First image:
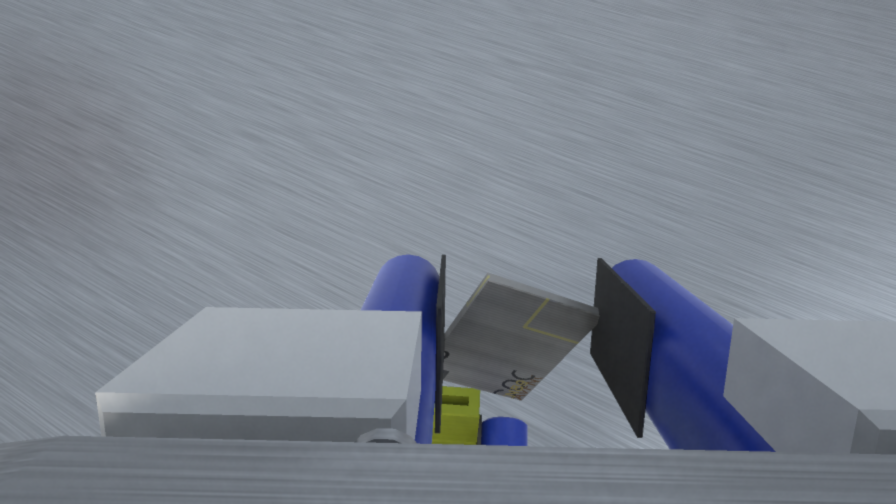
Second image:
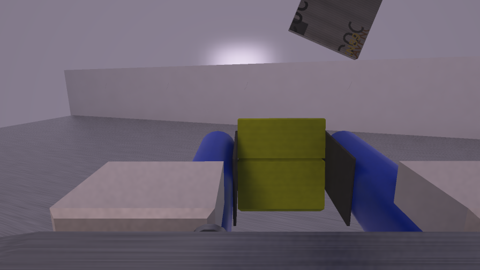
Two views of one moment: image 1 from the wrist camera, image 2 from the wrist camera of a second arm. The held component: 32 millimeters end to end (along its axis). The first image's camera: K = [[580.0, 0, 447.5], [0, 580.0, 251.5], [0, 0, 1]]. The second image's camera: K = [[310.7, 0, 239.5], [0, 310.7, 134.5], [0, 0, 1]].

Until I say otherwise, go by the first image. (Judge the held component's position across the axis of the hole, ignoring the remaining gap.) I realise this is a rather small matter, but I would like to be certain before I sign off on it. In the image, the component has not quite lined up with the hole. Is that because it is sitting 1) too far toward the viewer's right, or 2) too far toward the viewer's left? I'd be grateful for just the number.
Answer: 1
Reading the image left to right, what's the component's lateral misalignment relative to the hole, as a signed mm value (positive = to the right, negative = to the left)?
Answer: +11.8 mm
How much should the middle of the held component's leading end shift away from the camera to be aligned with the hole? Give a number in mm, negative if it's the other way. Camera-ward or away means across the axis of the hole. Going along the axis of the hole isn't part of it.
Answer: 10.3
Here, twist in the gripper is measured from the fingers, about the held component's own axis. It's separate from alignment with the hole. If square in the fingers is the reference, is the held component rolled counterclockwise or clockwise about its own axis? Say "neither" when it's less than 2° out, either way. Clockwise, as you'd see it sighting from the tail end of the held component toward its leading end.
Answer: neither
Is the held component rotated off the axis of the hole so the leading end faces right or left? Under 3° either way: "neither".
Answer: left
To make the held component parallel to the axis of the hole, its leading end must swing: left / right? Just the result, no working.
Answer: right
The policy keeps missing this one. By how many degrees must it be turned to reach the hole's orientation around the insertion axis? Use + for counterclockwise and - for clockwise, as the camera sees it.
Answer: -3°
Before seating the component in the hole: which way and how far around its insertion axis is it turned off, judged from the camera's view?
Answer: counterclockwise 3°
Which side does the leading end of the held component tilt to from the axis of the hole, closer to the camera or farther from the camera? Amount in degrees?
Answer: closer, 1°
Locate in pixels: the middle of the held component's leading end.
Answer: (471, 384)
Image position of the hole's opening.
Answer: (421, 397)
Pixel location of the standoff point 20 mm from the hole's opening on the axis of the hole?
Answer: (419, 353)
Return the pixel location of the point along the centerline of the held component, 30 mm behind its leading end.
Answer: (542, 301)
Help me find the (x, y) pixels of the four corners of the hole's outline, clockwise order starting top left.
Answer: (374, 389), (469, 396), (468, 405), (373, 399)
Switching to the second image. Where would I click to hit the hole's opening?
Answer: (280, 118)
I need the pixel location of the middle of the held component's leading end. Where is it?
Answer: (322, 45)
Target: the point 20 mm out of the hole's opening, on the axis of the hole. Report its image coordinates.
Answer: (280, 61)
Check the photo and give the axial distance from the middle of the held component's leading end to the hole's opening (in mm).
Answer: 23.5 mm
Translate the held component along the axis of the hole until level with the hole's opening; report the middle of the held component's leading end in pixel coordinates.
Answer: (321, 118)
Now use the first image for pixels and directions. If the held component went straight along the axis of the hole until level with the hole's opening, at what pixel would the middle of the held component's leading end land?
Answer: (467, 436)
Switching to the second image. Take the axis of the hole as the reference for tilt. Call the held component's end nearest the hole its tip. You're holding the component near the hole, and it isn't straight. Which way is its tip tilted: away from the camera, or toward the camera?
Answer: toward
